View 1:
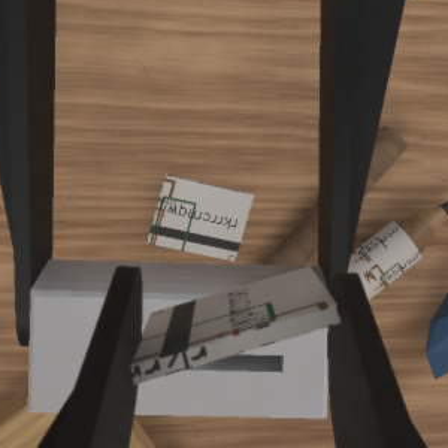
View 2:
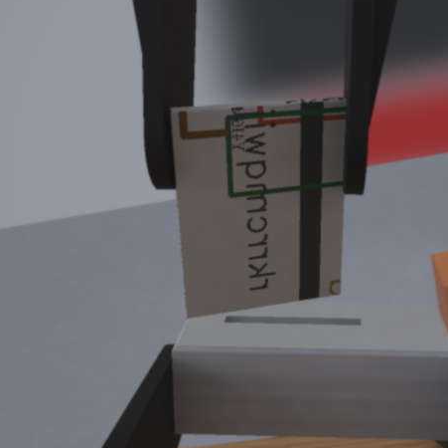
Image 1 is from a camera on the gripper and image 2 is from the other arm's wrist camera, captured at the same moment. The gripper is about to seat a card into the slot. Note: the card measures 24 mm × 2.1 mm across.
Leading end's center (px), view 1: (232, 296)
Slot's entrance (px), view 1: (205, 362)
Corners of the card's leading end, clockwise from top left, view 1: (151, 312), (309, 265), (313, 280), (154, 327)
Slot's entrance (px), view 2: (292, 320)
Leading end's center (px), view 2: (264, 303)
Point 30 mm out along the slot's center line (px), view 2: (293, 157)
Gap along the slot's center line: 9.8 mm
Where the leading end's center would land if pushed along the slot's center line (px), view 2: (264, 360)
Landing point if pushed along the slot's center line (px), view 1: (231, 274)
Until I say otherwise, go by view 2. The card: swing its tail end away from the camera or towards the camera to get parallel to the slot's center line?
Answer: Away
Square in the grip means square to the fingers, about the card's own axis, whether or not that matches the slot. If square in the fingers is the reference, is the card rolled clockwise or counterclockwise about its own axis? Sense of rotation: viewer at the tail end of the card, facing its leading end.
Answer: Counterclockwise
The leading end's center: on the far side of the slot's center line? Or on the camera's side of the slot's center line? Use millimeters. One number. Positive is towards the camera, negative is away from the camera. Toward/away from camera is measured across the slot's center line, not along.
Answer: 13.8
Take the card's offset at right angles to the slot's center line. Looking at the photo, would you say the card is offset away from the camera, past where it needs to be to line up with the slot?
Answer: No
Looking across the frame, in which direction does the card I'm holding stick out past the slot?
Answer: To the left.
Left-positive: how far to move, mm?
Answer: -4.7 mm
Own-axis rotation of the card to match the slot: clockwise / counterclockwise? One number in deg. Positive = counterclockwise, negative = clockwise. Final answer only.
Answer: -17
